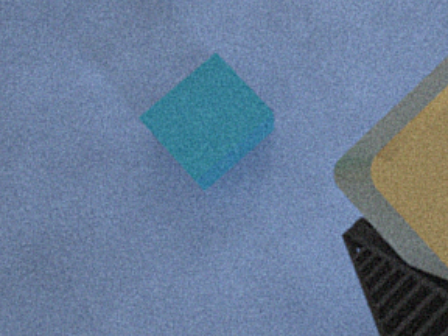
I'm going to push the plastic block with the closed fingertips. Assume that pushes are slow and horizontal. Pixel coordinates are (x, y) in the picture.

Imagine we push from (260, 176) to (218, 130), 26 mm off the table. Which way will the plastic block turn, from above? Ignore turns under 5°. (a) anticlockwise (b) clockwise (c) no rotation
c
